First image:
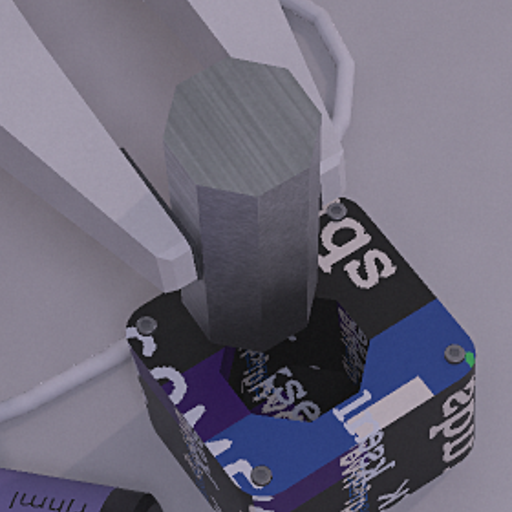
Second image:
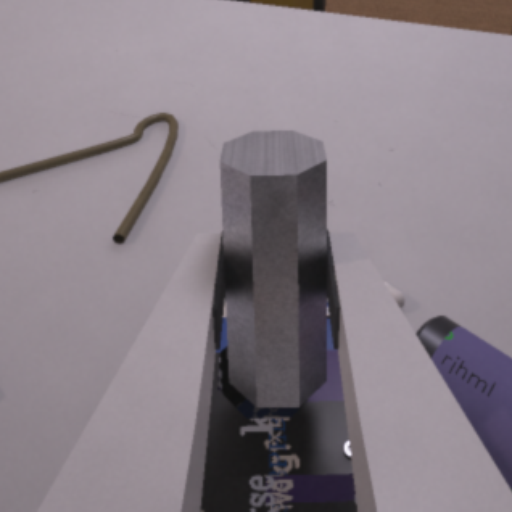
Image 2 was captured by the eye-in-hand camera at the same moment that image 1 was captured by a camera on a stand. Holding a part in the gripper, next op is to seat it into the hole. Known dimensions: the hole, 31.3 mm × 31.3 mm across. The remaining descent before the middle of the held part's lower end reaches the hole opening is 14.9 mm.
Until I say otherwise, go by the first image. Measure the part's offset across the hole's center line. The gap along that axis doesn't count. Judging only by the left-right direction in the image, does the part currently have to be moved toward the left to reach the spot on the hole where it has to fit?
No
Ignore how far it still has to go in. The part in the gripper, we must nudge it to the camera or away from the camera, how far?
To the camera, 8.8 mm.
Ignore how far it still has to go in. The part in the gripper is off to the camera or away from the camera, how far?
Away from the camera, 8.8 mm.
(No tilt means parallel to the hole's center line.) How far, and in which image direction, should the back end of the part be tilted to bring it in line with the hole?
3° to the left
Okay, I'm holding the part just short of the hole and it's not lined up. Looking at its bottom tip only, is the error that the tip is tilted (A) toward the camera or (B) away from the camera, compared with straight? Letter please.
B
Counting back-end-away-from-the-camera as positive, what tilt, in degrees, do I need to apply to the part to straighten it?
6 degrees
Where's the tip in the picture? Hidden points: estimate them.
[250, 291]
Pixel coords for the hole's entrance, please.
[294, 356]
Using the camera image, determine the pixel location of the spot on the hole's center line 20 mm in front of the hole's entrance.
[287, 307]
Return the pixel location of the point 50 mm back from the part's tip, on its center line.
[244, 172]
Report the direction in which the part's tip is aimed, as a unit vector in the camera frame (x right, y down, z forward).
[-0.07, 0.29, 0.96]
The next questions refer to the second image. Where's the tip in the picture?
[277, 365]
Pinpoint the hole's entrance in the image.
[268, 368]
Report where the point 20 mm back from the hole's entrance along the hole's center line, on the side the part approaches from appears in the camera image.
[267, 320]
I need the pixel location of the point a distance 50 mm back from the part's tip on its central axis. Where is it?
[274, 208]
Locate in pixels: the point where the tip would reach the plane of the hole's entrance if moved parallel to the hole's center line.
[278, 402]
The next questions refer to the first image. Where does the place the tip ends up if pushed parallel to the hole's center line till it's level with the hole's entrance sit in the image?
[256, 327]
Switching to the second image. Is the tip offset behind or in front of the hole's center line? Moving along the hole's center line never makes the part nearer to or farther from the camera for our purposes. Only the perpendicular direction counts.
in front
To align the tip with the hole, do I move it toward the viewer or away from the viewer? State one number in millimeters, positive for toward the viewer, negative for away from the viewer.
-11.1
